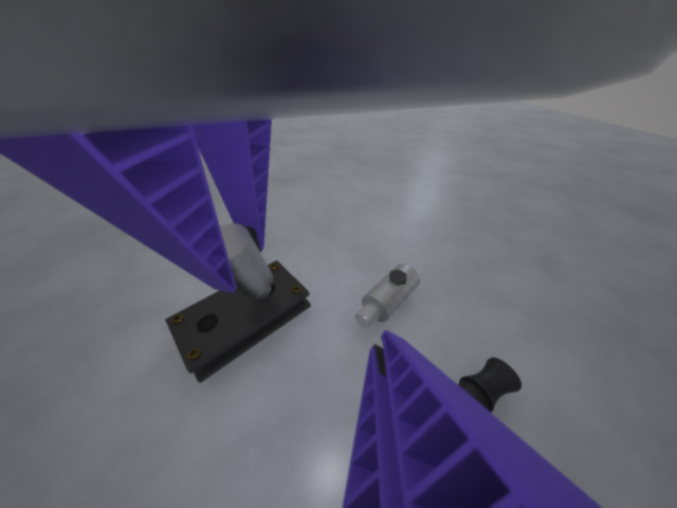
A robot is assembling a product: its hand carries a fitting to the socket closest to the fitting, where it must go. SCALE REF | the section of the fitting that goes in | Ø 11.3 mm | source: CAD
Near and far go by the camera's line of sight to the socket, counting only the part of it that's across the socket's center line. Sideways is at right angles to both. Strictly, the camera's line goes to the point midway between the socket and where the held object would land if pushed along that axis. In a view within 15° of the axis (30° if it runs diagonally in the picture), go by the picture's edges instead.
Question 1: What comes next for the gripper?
Swing the fitting's back end 8.6° right and 11.6° farther from the camera, pivoting on its tip. Shift the fitting 3 mm right and 3 mm farther from the camera. Then slide it straight in.

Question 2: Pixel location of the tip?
(261, 290)

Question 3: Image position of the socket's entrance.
(265, 288)

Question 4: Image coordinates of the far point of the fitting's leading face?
(259, 283)

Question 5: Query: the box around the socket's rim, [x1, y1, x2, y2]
[256, 281, 275, 296]

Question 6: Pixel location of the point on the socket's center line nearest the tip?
(264, 285)

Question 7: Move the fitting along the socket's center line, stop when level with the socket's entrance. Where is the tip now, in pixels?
(263, 293)

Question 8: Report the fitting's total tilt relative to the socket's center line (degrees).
14.4°
